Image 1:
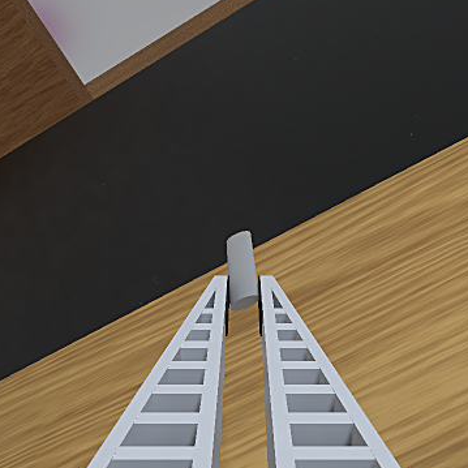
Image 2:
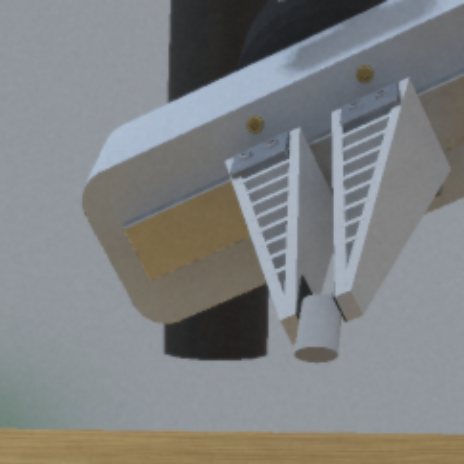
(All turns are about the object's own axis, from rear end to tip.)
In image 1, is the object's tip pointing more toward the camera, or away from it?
away

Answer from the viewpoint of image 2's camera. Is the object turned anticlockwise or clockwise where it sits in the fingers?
clockwise

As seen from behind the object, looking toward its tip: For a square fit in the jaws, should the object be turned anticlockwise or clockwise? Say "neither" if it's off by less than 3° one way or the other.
clockwise
